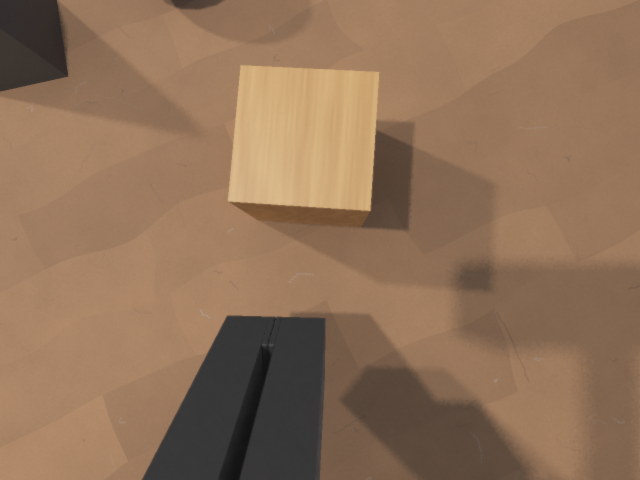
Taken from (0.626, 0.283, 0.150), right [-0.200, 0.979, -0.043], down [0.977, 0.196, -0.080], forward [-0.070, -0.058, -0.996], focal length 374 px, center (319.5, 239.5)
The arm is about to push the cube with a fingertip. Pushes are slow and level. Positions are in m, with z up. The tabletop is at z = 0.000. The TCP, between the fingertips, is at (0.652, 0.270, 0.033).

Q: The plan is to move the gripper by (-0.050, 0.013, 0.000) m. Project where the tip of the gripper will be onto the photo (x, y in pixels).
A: (349, 193)

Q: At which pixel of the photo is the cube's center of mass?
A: (309, 157)

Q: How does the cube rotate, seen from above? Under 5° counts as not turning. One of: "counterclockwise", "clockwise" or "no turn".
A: counterclockwise
